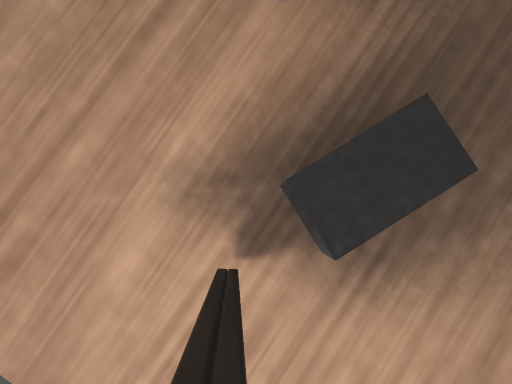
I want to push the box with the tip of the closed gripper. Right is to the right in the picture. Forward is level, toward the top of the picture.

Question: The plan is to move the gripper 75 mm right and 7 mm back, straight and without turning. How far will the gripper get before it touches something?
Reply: All the way

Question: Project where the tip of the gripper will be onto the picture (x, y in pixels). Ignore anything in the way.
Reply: (414, 294)
